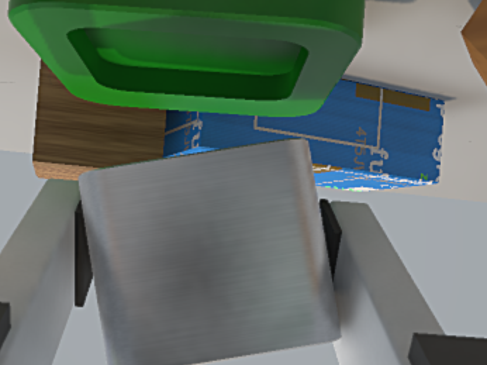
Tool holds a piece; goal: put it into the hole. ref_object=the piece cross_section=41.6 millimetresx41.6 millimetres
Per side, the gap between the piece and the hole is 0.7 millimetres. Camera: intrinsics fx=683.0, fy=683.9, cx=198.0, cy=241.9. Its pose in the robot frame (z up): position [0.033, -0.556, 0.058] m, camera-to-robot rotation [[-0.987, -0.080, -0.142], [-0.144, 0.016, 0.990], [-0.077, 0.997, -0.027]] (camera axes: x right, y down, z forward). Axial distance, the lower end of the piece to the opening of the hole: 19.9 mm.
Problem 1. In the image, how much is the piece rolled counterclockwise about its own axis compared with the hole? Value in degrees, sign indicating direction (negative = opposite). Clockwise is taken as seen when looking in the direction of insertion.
-3
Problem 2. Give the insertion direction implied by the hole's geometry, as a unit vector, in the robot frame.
[0.00, 0.00, -1.00]
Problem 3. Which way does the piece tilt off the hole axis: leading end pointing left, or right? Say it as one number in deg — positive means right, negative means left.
-14
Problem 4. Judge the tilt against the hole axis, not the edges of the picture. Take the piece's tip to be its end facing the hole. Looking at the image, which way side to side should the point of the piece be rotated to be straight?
Right
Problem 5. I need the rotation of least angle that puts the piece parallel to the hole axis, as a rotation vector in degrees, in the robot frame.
[-3, 13, 0]
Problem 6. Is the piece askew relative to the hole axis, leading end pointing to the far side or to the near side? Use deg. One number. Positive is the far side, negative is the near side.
+1
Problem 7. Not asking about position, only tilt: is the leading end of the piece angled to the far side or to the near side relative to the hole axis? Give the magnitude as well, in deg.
1° to the far side
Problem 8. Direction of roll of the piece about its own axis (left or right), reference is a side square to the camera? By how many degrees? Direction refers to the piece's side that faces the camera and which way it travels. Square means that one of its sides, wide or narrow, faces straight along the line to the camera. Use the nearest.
2° right
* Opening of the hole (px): [190, 69]
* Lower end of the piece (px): [192, 171]
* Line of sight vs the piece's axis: 81°
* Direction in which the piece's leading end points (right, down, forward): [-0.16, -0.99, 0.05]
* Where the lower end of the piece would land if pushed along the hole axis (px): [199, 72]
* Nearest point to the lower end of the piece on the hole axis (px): [182, 169]
